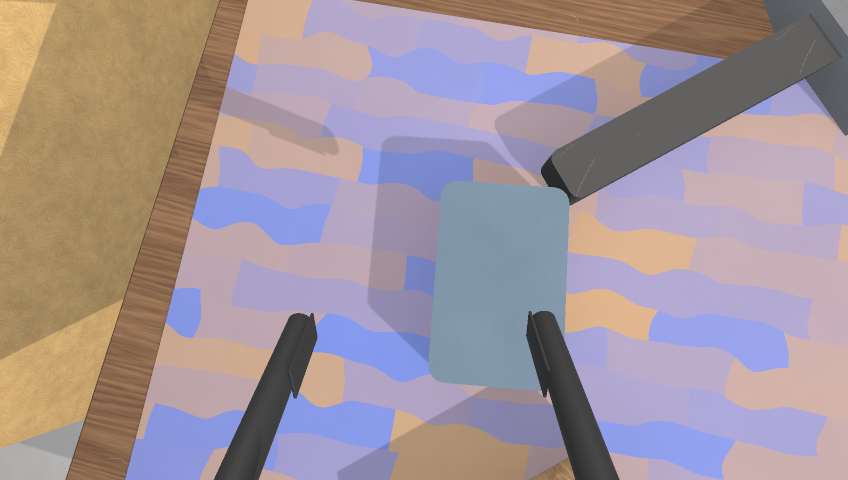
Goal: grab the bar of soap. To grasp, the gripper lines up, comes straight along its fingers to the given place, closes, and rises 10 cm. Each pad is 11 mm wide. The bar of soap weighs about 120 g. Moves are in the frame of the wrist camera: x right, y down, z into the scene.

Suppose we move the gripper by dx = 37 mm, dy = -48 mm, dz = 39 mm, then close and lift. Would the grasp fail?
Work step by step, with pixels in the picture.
Open fingertips: [424, 197] and [593, 194]
Their height above the table: 45 mm
Way in: clear.
Between the pads: nothing. They close 17 mm short of it.
Answer: Yes.

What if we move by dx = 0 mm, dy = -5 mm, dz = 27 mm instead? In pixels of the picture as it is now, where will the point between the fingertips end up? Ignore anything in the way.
[421, 299]

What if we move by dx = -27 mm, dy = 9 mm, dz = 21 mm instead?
[352, 336]

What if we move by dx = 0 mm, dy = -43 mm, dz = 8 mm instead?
[420, 199]

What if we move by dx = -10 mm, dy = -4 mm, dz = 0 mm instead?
[390, 313]
